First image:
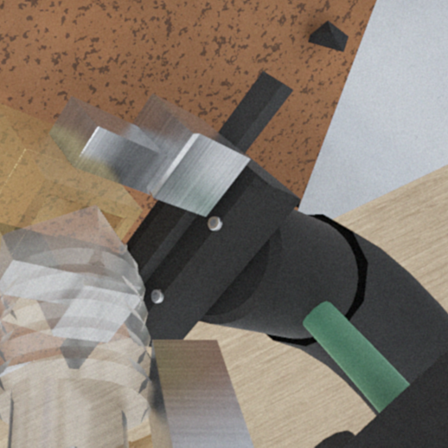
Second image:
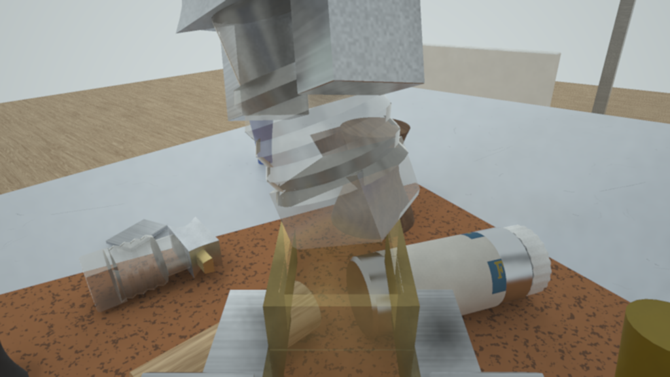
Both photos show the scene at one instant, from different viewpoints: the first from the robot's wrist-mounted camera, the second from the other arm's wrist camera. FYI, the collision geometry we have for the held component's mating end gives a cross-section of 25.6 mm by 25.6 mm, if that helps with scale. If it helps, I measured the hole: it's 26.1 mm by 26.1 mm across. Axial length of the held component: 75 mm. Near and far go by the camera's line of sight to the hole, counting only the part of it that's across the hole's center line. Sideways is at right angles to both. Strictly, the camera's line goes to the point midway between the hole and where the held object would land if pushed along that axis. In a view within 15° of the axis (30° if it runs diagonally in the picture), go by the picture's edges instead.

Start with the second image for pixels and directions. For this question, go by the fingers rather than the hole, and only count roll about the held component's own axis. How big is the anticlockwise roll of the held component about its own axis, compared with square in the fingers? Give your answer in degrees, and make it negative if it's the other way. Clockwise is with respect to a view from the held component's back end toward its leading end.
26
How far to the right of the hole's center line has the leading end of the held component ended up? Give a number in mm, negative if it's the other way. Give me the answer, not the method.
4.7
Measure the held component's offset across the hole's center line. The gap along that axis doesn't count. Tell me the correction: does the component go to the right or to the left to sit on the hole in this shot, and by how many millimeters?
To the left, 4.7 millimeters
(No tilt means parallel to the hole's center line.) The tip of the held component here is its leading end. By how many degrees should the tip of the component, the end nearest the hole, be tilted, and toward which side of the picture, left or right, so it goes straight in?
21° to the left
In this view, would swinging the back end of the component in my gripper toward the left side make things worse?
Yes
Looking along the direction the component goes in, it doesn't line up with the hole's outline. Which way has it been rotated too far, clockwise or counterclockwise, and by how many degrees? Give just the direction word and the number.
clockwise 28
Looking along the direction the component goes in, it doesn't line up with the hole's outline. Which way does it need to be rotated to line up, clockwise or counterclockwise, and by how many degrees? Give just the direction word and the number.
counterclockwise 28
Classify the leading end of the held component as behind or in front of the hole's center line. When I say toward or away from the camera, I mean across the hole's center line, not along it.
Behind
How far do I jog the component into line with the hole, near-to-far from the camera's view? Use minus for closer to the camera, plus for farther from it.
-4.6 mm
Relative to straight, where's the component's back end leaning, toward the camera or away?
It's leaning away from the camera.
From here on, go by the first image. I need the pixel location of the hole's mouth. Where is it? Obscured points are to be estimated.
[64, 245]
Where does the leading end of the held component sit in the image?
[71, 247]
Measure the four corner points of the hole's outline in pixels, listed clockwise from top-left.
[50, 196], [124, 218], [75, 287], [1, 273]
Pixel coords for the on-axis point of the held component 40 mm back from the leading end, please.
[72, 405]
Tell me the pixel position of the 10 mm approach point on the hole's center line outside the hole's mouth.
[78, 270]
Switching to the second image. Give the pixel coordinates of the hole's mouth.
[340, 255]
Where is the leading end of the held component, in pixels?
[359, 221]
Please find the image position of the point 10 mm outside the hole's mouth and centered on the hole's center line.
[340, 223]
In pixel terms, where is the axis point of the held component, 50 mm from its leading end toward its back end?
[283, 27]
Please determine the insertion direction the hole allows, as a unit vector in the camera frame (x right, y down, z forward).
[0.01, 0.87, 0.49]
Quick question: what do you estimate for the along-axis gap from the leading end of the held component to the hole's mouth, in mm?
7.5 mm
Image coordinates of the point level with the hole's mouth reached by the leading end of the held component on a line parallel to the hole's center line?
[359, 244]
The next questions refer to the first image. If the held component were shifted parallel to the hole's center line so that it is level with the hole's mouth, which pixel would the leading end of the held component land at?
[60, 228]
